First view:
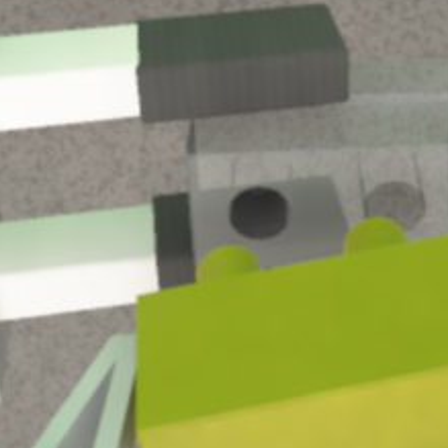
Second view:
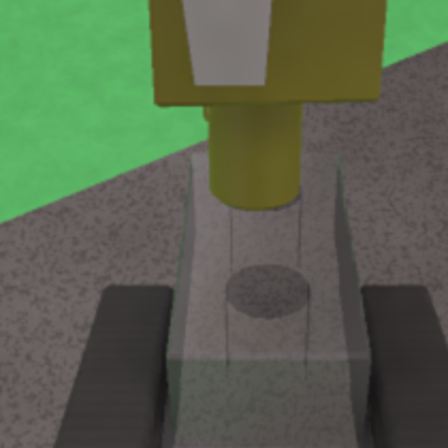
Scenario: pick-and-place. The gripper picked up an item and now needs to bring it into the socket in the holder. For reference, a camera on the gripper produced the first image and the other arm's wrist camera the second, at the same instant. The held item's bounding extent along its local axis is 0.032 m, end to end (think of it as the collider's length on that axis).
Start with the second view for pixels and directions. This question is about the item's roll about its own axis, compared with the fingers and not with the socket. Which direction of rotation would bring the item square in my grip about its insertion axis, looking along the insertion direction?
Clockwise
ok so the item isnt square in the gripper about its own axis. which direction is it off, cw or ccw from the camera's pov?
ccw
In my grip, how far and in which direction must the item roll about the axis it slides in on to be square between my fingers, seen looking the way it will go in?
5° clockwise
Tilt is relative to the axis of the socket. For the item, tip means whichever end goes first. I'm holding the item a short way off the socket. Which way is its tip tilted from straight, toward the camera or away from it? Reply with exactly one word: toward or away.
toward
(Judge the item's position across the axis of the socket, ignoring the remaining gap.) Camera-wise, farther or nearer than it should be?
Nearer
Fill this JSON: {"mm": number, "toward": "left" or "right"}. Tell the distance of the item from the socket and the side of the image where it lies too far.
{"mm": 2, "toward": "left"}
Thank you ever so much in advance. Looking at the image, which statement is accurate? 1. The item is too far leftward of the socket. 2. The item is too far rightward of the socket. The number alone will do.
1
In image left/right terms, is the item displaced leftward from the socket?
Yes
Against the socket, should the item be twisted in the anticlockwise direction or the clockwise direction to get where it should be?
clockwise
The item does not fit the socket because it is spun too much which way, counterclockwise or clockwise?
counterclockwise
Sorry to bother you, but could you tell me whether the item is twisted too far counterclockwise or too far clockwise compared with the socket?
Counterclockwise
